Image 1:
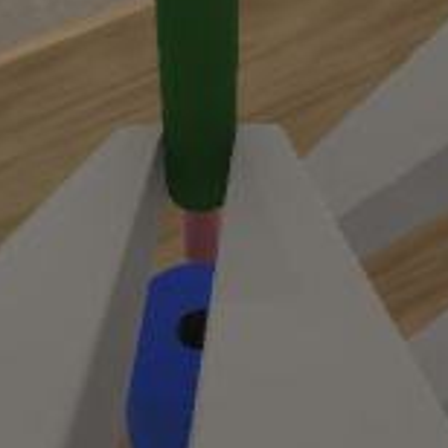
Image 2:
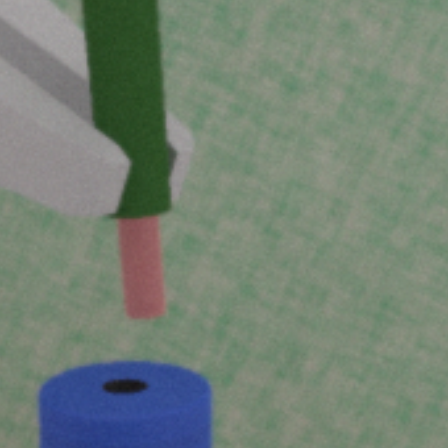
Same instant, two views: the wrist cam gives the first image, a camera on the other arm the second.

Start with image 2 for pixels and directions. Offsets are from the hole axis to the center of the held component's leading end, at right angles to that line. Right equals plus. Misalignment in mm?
2.2 mm

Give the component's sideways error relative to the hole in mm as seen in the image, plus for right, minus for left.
+2.2 mm

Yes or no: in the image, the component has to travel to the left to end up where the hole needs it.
Yes

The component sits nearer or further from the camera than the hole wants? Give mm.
Nearer, 2.8 mm.

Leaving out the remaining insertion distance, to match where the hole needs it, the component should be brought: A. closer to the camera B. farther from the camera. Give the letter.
B

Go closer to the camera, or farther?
Farther.

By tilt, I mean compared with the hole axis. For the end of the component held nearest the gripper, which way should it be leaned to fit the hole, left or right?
right
